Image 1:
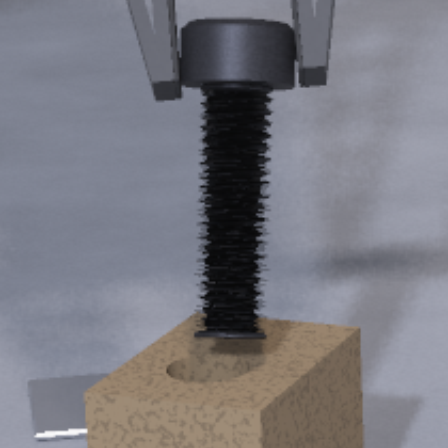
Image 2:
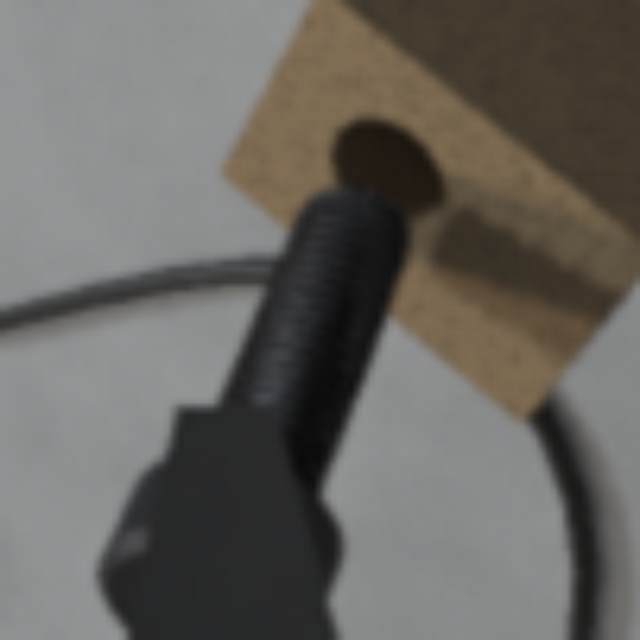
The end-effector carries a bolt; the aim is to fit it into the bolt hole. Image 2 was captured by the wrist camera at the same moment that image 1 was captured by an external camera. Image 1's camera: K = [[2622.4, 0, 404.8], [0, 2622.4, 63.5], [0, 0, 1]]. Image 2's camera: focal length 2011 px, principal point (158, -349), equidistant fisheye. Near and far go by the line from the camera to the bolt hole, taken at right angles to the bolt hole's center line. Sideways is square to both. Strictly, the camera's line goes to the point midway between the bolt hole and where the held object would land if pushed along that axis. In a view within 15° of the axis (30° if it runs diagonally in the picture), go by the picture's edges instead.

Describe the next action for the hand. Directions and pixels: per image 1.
Tilt the bolt's tail end 4° left and 19° towards the camera, pivoting on its leading end. Shift the bolt 3.0 mm left. Then slide it straight in.
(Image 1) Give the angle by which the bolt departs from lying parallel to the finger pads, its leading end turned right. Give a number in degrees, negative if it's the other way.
-7
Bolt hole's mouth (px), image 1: (208, 368)
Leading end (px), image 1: (230, 338)
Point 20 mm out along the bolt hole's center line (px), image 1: (202, 222)
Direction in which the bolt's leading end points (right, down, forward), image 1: [-0.02, 0.99, -0.11]
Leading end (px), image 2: (355, 228)
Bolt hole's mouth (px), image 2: (387, 176)
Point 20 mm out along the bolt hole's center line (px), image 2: (247, 302)
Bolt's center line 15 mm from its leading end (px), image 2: (307, 351)
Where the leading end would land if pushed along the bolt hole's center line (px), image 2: (382, 204)
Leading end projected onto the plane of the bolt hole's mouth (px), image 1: (231, 368)
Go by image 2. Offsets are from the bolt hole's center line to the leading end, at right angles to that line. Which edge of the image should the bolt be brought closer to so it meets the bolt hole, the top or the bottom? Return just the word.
top
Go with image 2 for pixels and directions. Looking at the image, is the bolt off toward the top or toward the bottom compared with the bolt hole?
It's off toward the bottom of the image.
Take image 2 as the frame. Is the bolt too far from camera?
Yes
